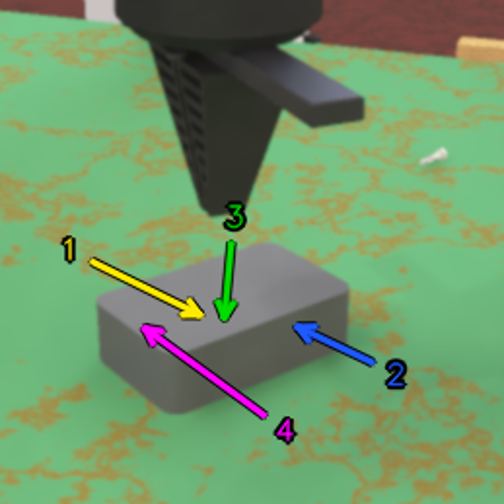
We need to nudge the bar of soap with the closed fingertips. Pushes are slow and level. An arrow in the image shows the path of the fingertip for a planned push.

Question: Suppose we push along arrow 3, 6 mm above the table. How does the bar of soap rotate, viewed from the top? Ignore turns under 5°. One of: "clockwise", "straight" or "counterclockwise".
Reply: clockwise
